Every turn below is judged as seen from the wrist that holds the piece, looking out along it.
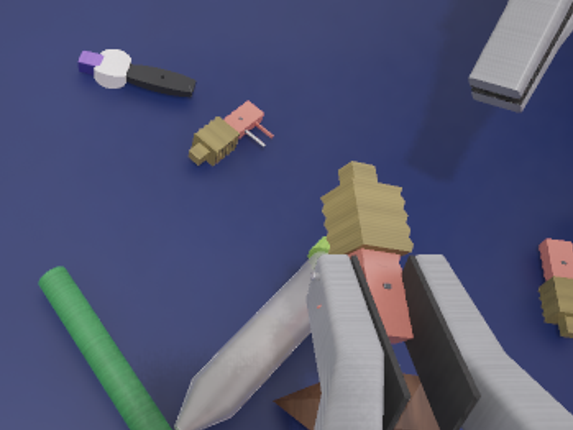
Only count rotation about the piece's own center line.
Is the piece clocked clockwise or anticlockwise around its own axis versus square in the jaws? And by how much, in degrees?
20.9 degrees clockwise
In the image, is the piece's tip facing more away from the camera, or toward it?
Away
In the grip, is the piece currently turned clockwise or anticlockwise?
Clockwise
